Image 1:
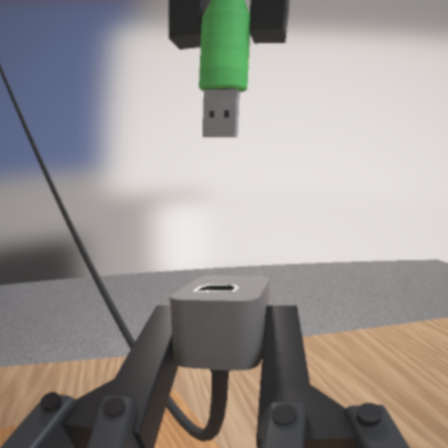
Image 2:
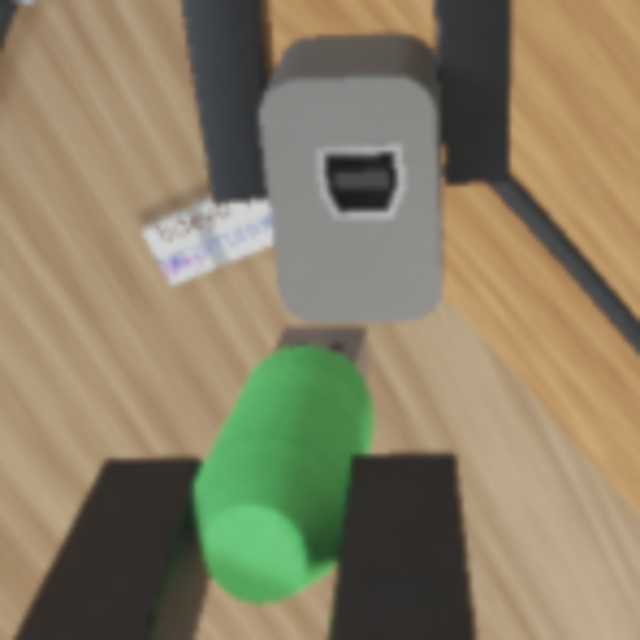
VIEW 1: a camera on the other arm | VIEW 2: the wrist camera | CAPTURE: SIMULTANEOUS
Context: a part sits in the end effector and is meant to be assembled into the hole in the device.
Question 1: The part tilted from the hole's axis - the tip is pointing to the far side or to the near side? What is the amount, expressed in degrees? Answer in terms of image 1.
11° to the far side
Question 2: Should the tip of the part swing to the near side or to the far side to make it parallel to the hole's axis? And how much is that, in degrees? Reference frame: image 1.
11° to the near side
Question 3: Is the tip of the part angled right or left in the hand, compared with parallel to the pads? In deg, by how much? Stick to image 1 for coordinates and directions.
2° left
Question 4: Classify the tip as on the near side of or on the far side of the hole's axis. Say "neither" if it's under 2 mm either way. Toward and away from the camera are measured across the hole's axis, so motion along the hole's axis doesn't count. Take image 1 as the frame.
neither
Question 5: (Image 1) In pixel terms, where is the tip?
(221, 137)
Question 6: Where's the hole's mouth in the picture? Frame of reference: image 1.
(217, 288)
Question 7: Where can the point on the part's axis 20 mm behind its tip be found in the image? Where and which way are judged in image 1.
(224, 59)
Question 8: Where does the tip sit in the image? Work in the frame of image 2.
(328, 361)
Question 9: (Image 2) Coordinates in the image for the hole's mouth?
(361, 182)
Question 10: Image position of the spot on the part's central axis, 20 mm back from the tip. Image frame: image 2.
(294, 451)
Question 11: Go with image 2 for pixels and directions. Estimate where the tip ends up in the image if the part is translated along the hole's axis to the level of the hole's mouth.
(357, 193)
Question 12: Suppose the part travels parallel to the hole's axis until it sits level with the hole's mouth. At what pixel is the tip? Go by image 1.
(221, 287)
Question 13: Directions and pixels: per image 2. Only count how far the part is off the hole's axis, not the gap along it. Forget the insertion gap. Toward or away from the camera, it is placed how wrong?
Too far away from the camera
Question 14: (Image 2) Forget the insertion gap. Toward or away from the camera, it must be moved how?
Toward the camera
